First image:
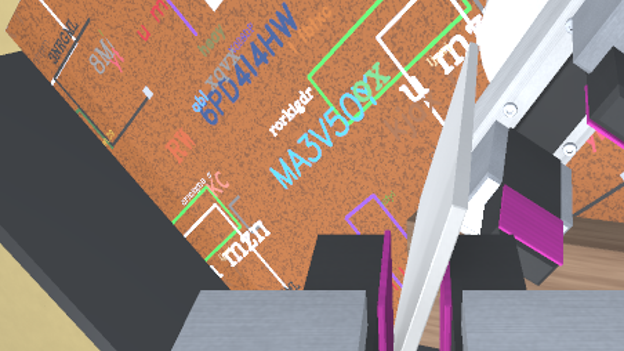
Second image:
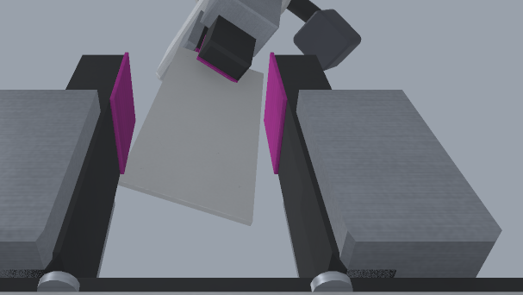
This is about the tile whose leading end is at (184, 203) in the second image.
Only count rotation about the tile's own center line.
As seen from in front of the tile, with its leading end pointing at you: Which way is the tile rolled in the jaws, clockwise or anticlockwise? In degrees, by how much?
16° anticlockwise

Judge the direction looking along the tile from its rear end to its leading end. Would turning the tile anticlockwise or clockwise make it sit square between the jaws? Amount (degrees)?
16° anticlockwise
